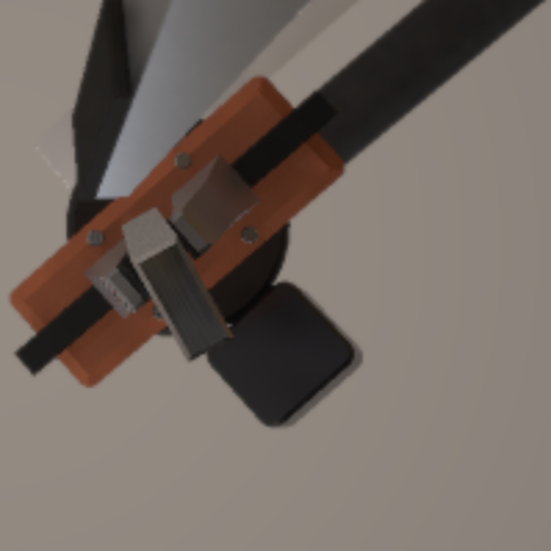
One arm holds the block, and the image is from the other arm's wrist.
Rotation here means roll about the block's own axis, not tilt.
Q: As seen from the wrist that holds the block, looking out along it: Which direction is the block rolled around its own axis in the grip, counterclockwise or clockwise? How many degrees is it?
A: Counterclockwise, 13 deg
